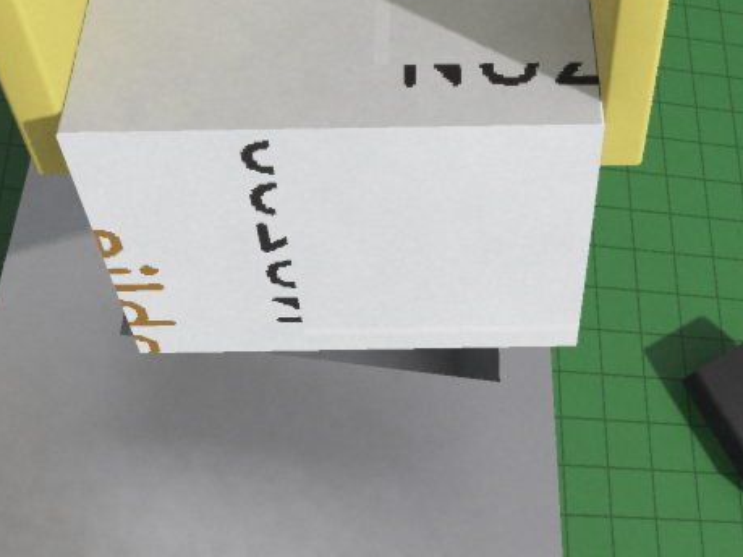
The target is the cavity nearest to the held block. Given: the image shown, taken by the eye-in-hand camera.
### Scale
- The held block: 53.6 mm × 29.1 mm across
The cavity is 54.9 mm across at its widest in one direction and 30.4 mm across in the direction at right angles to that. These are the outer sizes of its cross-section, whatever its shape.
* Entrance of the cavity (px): [322, 267]
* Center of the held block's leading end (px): [362, 250]
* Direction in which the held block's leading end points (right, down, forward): [0.00, 0.65, 0.76]
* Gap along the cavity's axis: 24.7 mm
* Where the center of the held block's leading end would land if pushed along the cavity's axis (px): [325, 339]
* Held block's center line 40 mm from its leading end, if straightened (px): [443, 56]

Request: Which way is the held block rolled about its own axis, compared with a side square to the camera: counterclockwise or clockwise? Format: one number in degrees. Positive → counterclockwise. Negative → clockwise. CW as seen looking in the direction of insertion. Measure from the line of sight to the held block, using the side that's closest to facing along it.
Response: -7

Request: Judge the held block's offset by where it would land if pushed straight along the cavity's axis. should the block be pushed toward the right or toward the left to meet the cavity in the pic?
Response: toward the left

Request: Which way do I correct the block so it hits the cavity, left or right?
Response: left

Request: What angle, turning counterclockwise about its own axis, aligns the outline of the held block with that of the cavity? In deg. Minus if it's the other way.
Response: 0

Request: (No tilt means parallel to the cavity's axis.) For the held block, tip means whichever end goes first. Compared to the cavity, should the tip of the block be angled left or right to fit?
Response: Left.

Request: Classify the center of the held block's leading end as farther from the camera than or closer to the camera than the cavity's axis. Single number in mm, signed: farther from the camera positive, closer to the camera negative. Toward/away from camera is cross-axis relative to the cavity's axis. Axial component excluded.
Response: -11.1

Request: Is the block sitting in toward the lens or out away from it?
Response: in
